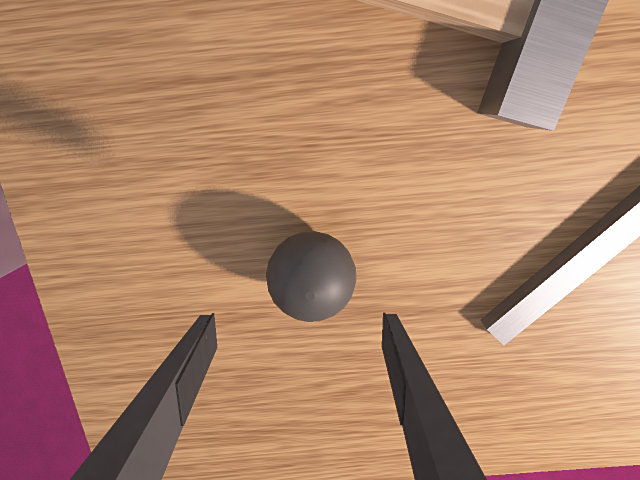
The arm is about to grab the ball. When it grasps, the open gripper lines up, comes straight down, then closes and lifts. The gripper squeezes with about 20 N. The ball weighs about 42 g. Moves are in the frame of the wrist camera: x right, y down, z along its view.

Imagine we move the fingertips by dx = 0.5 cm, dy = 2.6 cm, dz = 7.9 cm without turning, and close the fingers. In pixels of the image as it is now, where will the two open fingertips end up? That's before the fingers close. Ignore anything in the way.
[257, 345] and [370, 345]

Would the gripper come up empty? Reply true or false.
true
